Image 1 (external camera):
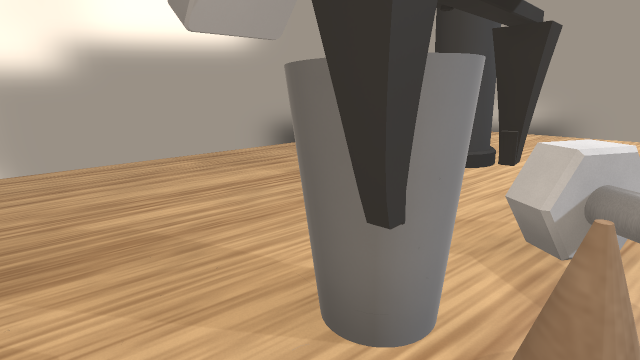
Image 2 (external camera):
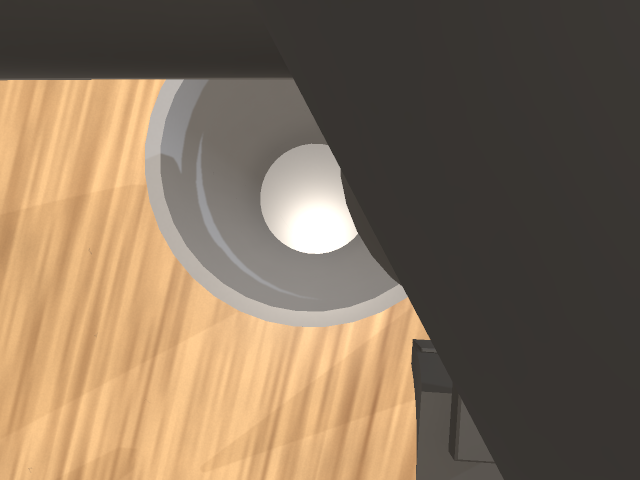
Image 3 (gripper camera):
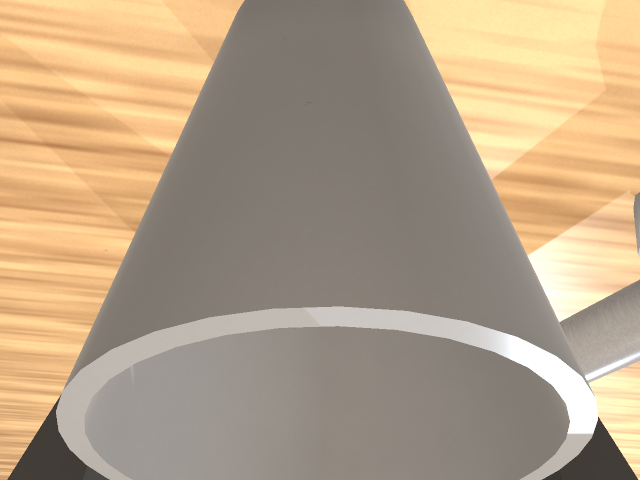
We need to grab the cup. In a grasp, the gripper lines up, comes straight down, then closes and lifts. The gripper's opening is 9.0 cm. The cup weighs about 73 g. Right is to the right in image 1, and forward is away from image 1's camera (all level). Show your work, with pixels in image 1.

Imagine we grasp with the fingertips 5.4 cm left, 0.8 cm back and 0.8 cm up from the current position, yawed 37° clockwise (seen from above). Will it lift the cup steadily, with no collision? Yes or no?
Open fingertips: (163, 182) and (438, 165)
Their height above the table: 7.3 cm
Way in: a finger hits the cup at (449, 55).
Answer: No
